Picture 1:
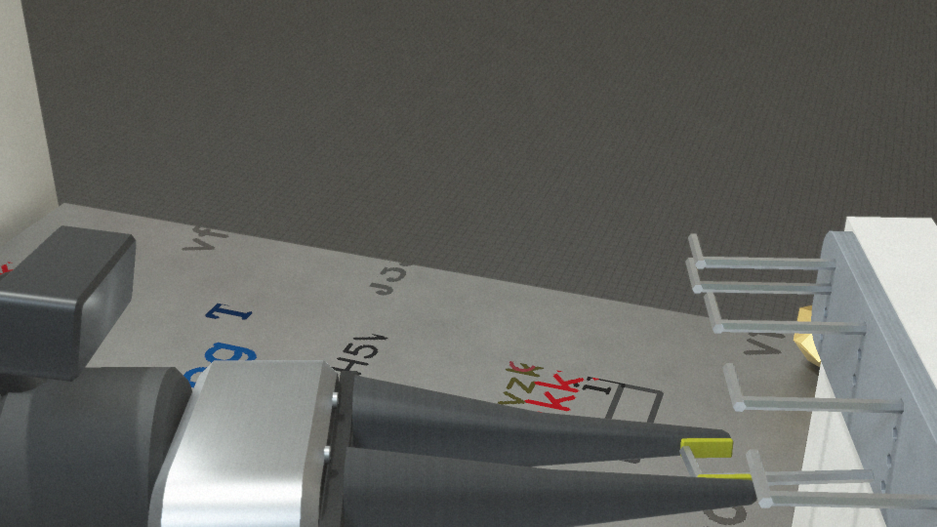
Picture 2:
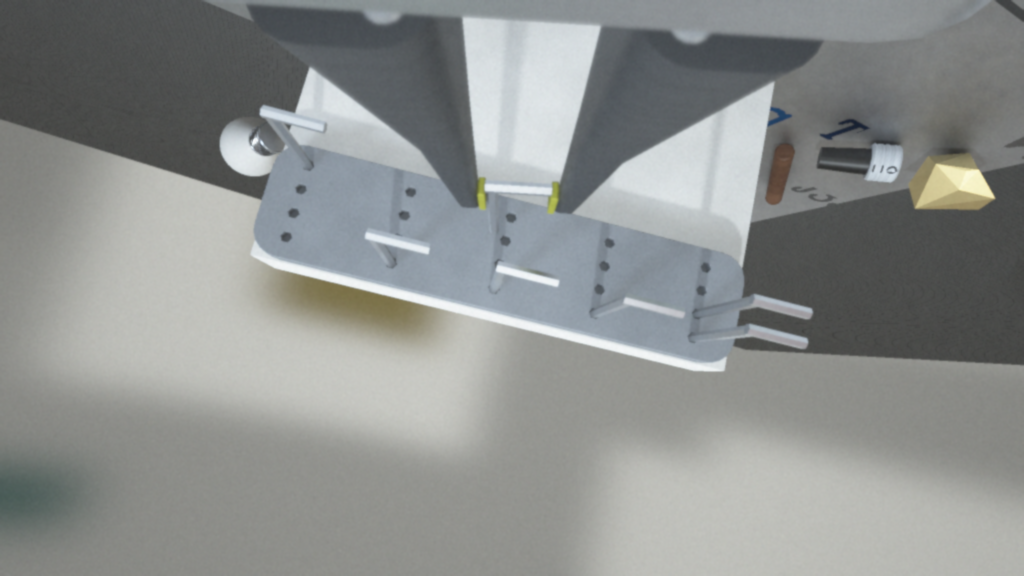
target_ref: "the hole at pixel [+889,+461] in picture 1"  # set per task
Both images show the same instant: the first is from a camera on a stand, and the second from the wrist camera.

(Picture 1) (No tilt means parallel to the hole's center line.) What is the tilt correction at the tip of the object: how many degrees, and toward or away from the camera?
3° toward the camera
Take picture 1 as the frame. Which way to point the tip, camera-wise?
Toward the camera.
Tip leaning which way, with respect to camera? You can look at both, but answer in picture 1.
Away from the camera.
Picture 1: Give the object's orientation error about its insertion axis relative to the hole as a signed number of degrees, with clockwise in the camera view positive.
-10°
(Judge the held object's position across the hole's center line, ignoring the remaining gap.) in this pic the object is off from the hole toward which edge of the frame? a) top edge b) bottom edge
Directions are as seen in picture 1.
b
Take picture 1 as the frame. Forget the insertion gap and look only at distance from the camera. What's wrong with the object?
Too close to the camera.
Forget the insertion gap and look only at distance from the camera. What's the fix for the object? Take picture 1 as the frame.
Move it away from the camera.
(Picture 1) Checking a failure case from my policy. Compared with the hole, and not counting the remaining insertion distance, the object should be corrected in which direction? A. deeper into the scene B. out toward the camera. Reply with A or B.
A
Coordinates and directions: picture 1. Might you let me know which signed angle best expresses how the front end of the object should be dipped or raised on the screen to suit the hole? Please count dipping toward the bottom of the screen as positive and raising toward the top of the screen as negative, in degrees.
+3°
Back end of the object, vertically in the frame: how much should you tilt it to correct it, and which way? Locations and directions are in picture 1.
3°, up
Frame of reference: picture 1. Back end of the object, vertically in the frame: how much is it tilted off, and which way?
3°, down
